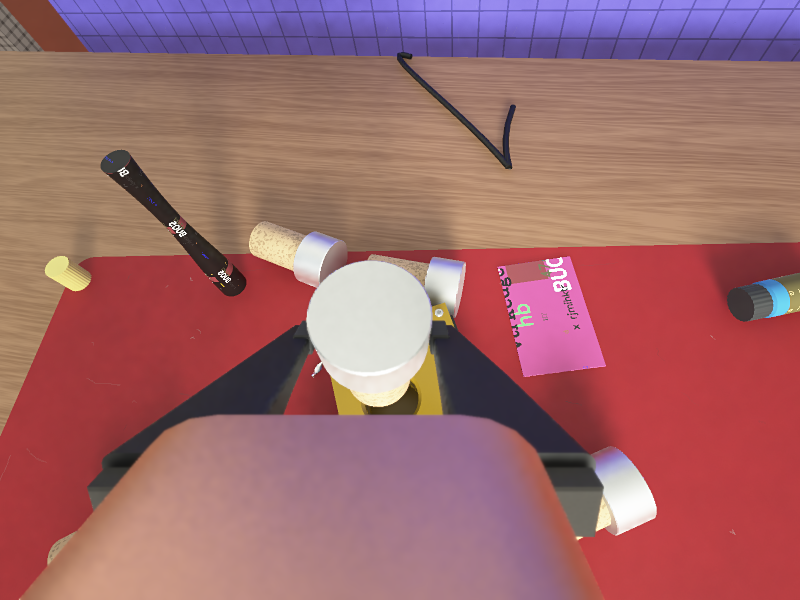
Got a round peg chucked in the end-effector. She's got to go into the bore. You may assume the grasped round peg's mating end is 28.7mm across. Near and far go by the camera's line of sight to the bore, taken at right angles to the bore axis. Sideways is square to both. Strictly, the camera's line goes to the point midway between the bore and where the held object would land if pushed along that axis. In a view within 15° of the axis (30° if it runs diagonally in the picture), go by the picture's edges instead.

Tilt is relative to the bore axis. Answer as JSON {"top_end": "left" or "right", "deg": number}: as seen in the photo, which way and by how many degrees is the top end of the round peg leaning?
{"top_end": "right", "deg": 5.6}
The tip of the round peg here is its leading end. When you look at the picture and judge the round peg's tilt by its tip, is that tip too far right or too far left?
The tip is too far left.
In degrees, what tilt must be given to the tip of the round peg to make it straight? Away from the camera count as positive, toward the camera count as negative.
-3.3°
